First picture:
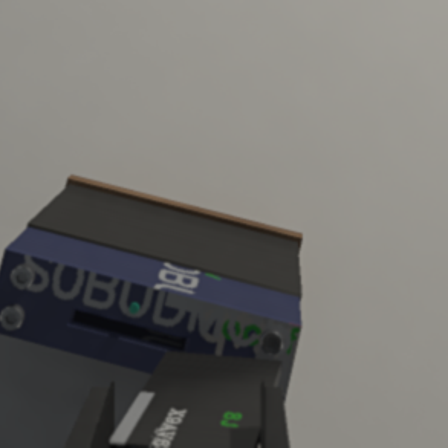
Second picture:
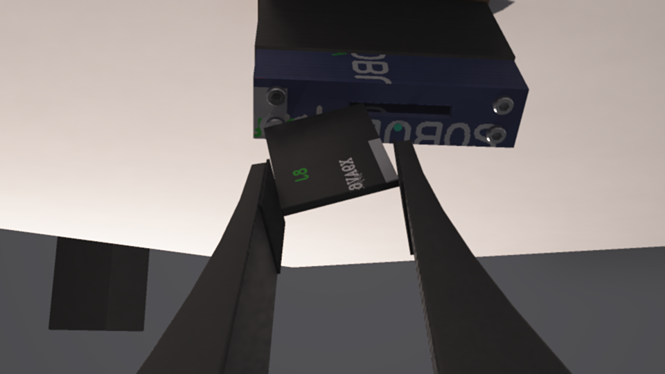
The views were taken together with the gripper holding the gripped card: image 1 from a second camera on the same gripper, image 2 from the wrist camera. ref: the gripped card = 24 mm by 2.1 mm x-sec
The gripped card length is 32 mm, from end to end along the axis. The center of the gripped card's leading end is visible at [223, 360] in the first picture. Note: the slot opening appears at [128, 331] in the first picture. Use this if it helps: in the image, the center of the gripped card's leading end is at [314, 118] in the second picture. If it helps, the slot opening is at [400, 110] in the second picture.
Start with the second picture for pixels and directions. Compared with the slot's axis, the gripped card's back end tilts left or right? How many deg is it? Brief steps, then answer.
Leading end at [314, 118]
30 mm back along its center line: [339, 192]
If it were straight, that would be at [316, 197]
The difference has a component of 23.6 px right
At about 4.99 px/mm, that's 23.6 / 4.99 = 4.7 mm
Its back end leans asin(4.7 / 30) = 9° that way, so its leading end points left
Answer: right, 9°

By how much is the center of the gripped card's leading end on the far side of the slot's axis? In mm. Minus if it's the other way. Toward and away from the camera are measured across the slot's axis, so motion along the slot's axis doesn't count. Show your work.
The second picture: leading end at [314, 118], slot at [400, 110]
The first picture: leading end at [223, 360], slot at [128, 331]
Let g be the gap along the axis, d the offset away from the second picture's camera, and s the offset to the right in the second picture
s ≈ -20.4 mm
In the second picture it looks -2.4 mm out along the axis: 0.52 g + 0.85 d + 0.1 s = -2.4
In the first picture it looks -2.5 mm out along the axis: 0.42 g - 0.85 d + 0.32 s = -2.5
Solving: g = 3.9 mm, d = -2.8 mm
Answer: -2.8

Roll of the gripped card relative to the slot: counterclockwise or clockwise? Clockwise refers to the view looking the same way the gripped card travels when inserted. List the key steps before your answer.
Across its leading end, its midline runs from [264, 131] to [363, 106]
Matched to the slot, that would run from [263, 120] to [364, 116]
So it's rolled about 14° counterclockwise
Answer: counterclockwise

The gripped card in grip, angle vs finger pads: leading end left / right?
left
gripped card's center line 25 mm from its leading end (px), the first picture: [190, 431]
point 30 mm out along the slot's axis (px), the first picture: [94, 410]
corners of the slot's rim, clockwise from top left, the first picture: [74, 310], [186, 340], [183, 352], [71, 322]
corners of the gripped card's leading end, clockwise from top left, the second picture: [263, 127], [363, 102], [364, 110], [265, 135]
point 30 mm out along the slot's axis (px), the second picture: [416, 185]
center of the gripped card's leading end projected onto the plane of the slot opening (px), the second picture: [314, 110]
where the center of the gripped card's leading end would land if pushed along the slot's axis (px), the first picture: [225, 351]

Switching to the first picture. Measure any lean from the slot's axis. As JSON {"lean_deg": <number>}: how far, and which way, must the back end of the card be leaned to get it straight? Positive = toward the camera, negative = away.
{"lean_deg": 3}

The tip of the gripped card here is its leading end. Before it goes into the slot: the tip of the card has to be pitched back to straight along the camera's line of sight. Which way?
Away from the lens
